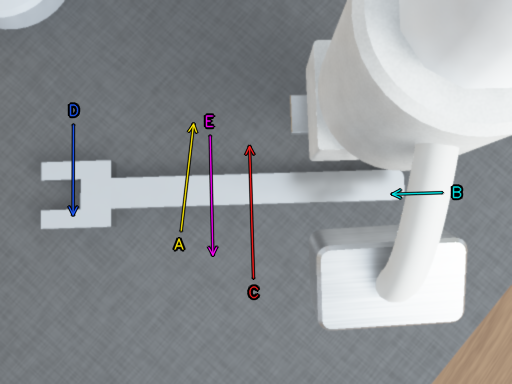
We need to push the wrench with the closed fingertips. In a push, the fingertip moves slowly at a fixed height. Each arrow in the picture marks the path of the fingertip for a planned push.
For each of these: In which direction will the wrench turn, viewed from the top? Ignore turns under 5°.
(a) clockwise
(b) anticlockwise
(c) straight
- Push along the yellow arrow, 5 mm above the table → a
